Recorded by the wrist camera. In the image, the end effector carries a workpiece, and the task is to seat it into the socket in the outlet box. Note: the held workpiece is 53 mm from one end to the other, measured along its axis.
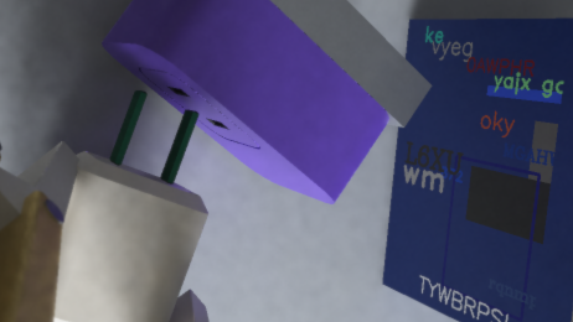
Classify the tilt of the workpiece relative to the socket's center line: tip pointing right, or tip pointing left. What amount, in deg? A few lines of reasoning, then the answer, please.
Tip at (167, 100)
50 mm back along its center line: (89, 310)
If it were straight, that would be at (35, 287)
The difference has a component of 58.6 px right
At about 4.56 px/mm, that's 58.6 / 4.56 = 12.9 mm
Its tail end leans asin(12.9 / 50) = 15° that way, so its tip points left
=> left, 15°

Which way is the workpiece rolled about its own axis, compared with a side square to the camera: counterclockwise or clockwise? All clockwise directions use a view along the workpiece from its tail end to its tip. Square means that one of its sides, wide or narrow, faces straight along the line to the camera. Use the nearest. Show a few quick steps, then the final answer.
Across its tip, its midline runs from (138, 89) to (195, 111)
Square to the camera, that would run from (137, 90) to (197, 111)
So it's rolled about 16° clockwise
=> clockwise

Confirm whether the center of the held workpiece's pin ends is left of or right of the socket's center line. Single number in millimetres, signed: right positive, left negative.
-6.6

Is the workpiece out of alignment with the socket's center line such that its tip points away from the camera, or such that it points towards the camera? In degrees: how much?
towards, 6°

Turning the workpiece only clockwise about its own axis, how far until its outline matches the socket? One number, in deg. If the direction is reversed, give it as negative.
9

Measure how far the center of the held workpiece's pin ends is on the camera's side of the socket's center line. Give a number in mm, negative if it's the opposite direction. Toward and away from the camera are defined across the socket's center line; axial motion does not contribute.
3.5

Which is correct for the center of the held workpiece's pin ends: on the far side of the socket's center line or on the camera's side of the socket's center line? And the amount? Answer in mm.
camera's side, 3.5 mm
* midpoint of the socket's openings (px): (198, 107)
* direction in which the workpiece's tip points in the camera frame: [0.35, -0.94, 0.01]
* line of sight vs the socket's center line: 80°
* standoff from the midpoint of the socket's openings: 3.4 mm
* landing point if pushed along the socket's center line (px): (175, 88)
